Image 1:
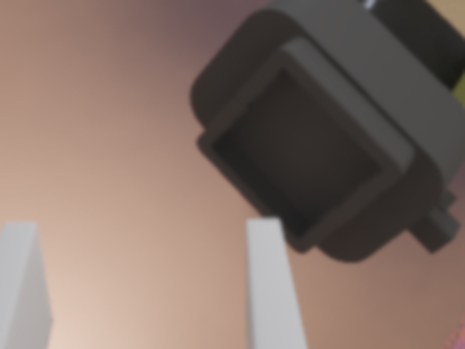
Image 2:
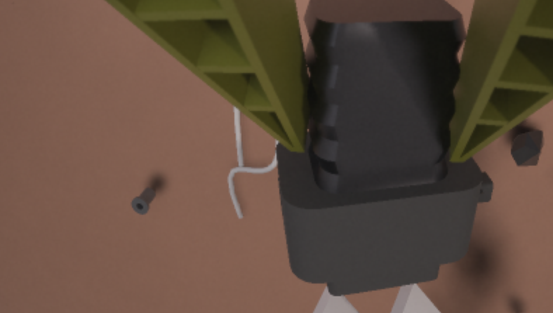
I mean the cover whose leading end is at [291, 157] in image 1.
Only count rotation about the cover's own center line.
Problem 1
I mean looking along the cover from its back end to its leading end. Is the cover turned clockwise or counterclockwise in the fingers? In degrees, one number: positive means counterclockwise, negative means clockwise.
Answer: 17

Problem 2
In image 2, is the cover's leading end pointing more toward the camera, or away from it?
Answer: away

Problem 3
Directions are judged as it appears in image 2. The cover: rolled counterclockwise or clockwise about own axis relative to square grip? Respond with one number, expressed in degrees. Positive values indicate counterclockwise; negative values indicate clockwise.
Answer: 17

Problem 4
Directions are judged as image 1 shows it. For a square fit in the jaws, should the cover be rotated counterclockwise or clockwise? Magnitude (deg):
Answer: 17 degrees counterclockwise

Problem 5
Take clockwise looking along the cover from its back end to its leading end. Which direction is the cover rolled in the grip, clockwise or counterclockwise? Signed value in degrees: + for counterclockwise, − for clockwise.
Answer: 17
